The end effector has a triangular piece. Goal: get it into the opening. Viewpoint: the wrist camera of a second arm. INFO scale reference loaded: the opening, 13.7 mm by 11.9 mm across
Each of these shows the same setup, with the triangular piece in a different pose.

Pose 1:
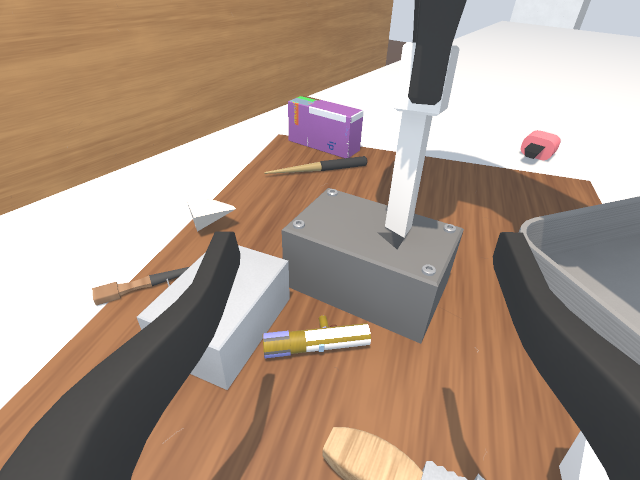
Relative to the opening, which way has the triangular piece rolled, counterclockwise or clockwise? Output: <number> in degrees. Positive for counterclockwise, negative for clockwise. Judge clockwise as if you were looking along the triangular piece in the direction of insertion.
2.3

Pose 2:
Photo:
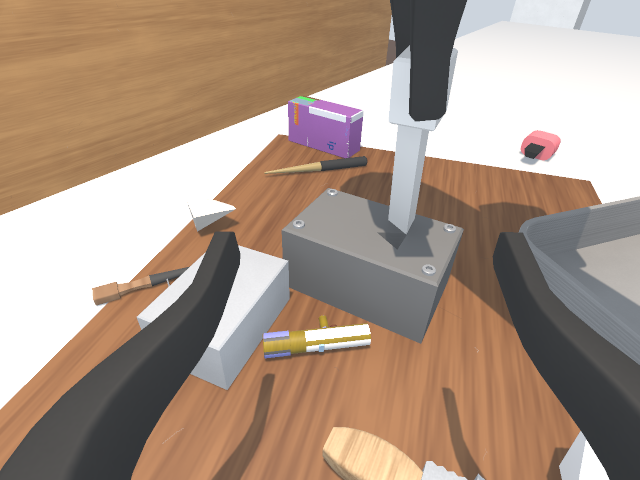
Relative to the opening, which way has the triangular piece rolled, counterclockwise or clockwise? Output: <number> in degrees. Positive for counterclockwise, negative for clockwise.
1.7

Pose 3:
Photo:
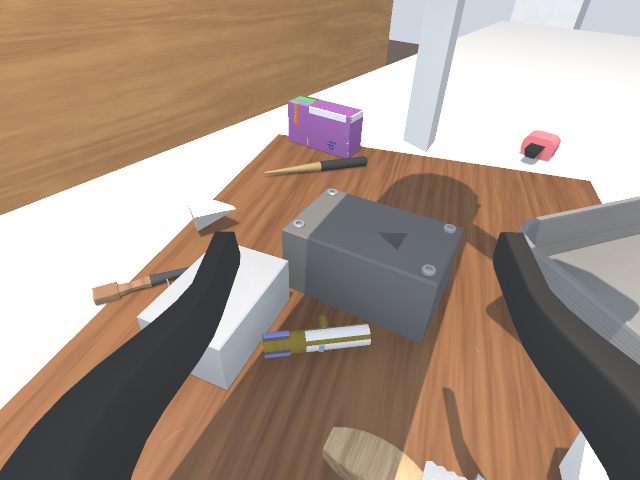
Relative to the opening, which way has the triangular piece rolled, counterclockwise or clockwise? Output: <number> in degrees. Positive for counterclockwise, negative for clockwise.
1.6

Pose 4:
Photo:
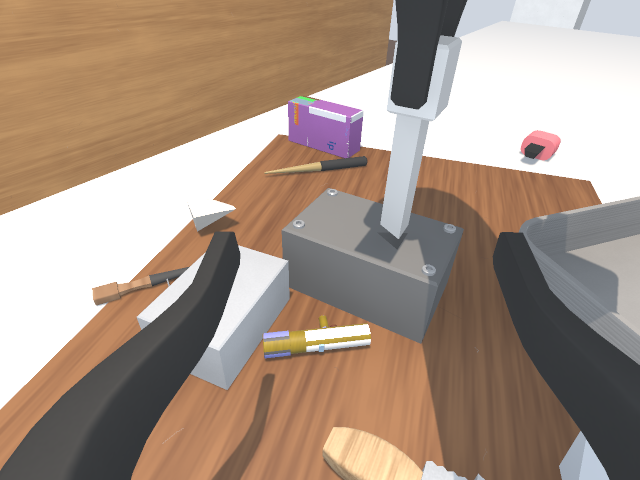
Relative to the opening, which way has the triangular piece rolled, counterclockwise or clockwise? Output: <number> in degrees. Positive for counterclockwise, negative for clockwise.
0.0

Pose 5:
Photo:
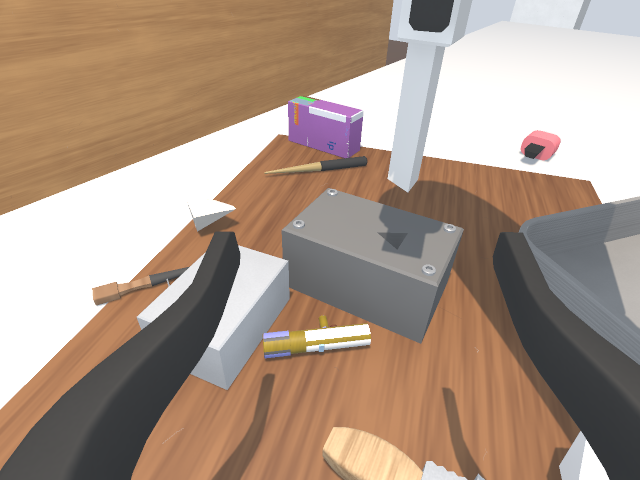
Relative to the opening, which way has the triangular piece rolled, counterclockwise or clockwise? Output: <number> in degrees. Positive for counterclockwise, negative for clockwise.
0.0

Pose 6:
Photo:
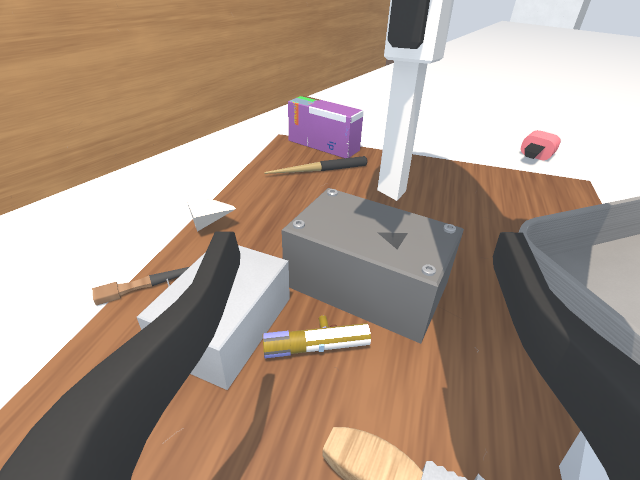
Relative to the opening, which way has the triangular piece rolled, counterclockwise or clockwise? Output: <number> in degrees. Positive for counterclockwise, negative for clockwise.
1.0

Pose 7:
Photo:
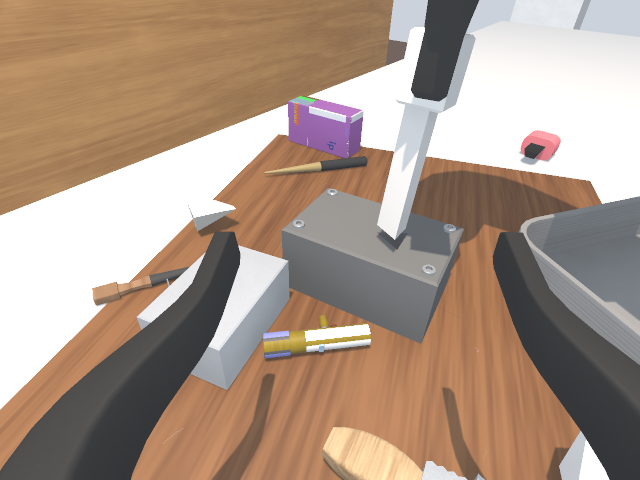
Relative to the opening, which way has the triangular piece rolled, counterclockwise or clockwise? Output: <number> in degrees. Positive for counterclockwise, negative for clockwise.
-2.8

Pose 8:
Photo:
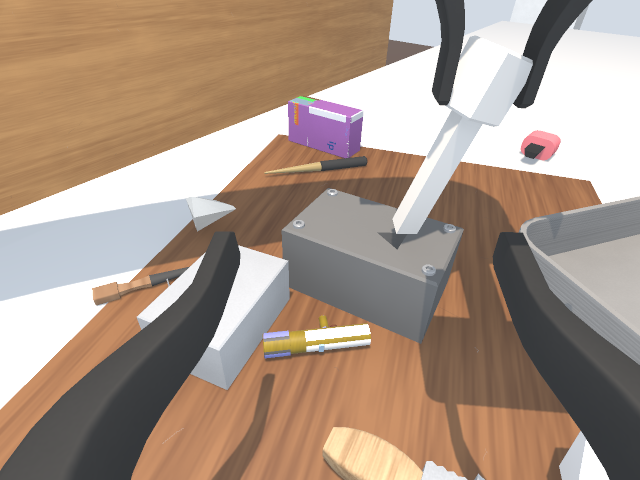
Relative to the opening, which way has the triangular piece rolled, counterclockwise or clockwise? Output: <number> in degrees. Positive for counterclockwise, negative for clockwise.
-33.0
